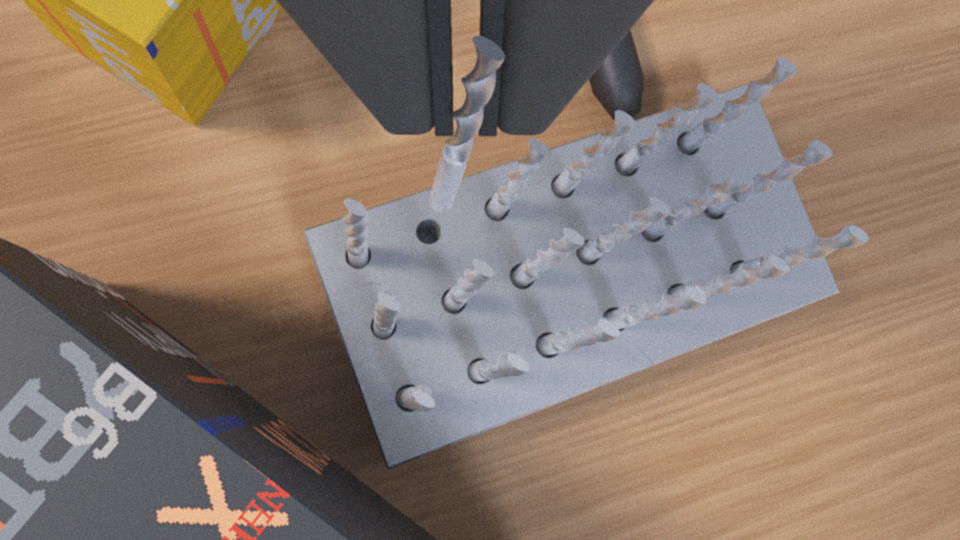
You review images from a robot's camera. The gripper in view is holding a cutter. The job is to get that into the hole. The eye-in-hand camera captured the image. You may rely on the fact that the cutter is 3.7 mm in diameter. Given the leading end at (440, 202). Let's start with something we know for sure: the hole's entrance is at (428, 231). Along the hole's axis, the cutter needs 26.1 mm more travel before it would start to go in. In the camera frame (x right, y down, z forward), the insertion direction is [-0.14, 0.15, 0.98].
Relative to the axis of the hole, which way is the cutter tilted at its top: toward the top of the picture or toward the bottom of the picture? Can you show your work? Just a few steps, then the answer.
Leading end at (440, 202)
50 mm back along its center line: (485, 59)
If it were straight, that would be at (485, 81)
The difference has a component of 22.3 px toward the top of the picture
At about 9.66 px/mm, that's 22.3 / 9.66 = 2.3 mm
Its top leans asin(2.3 / 50) = 3° that way, so its leading end points toward the bottom of the picture
Answer: up
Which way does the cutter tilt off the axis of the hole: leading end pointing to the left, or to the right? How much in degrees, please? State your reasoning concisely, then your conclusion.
Leading end at (440, 202)
50 mm back along its center line: (485, 59)
If it were straight, that would be at (485, 81)
The difference has a component of 0.4 px to the left
At about 10.08 px/mm, that's 0.4 / 10.08 = 0.0 mm
Its top leans asin(0.0 / 50) = 0° that way
Answer: 0 degrees
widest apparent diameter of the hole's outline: 25 px
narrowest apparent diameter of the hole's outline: 24 px
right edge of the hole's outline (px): (441, 232)
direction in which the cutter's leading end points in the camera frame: [-0.14, 0.20, 0.97]
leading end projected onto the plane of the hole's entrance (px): (428, 234)
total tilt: 3 degrees
